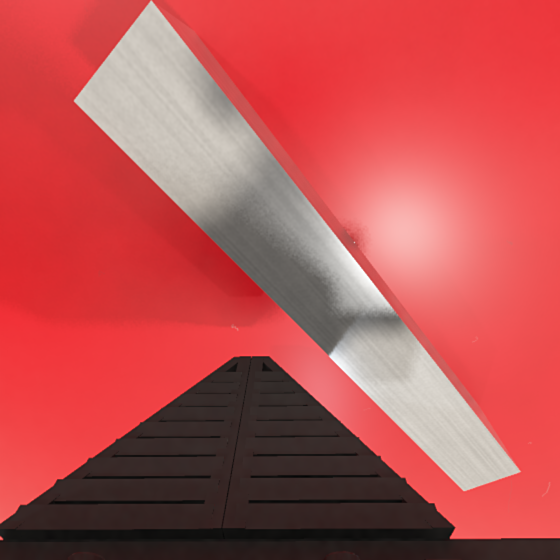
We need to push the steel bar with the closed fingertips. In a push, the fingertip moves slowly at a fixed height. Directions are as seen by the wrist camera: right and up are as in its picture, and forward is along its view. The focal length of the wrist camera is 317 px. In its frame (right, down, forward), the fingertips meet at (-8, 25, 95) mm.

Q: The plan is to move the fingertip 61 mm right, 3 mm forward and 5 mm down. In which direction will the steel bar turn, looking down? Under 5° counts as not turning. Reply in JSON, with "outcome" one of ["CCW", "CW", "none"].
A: {"outcome": "CCW"}

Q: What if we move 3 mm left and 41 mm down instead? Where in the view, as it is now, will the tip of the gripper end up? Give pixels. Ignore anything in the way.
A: (241, 501)

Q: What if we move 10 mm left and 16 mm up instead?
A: (220, 311)

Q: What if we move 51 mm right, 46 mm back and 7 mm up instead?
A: (553, 398)

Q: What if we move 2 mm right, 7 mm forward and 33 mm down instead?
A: (258, 461)

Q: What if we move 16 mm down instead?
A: (252, 418)
